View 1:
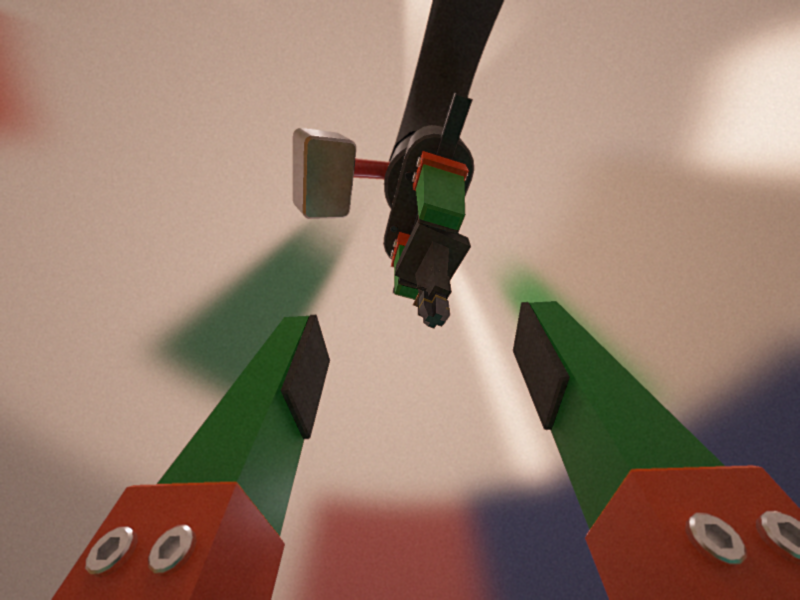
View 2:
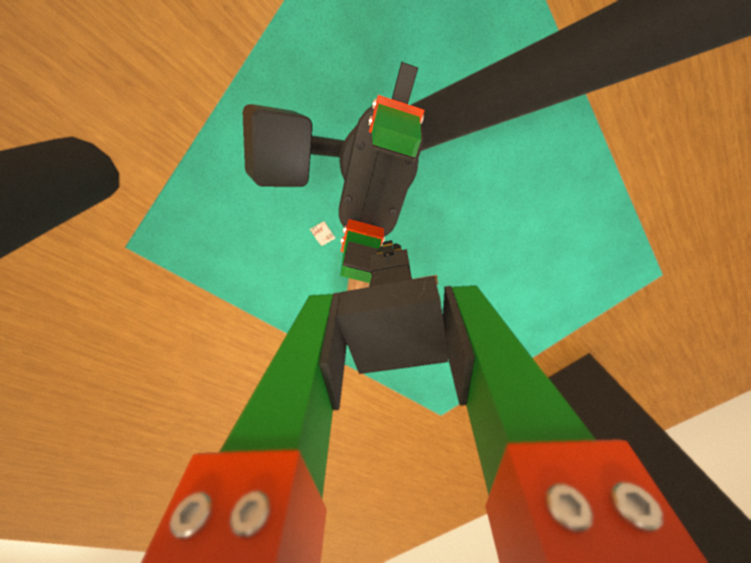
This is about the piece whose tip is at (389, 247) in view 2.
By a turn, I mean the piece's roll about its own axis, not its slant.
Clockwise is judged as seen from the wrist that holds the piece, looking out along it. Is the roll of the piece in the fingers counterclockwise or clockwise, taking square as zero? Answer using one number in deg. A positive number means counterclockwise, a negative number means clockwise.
8
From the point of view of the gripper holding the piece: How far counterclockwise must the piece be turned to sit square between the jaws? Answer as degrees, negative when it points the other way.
-8
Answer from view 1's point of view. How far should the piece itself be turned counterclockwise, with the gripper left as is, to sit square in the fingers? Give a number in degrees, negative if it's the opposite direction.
8
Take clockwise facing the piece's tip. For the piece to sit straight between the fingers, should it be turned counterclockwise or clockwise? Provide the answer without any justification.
Counterclockwise
